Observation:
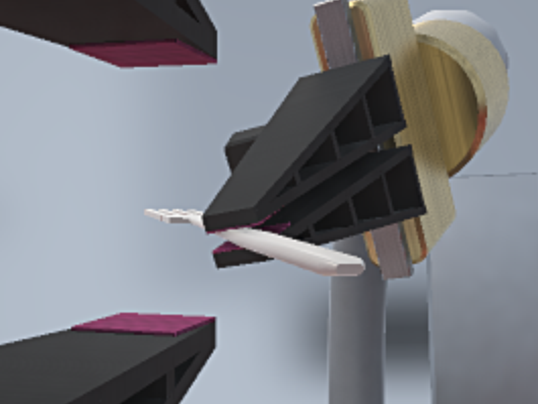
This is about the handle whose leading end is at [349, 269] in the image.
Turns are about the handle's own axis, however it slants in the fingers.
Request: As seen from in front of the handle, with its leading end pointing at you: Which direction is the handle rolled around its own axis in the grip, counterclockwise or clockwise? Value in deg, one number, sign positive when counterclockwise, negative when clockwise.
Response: -19

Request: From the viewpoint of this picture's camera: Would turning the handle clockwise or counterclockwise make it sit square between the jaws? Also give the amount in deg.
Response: 19 degrees counterclockwise

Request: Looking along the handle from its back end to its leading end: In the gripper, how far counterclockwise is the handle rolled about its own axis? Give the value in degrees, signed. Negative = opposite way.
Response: 19
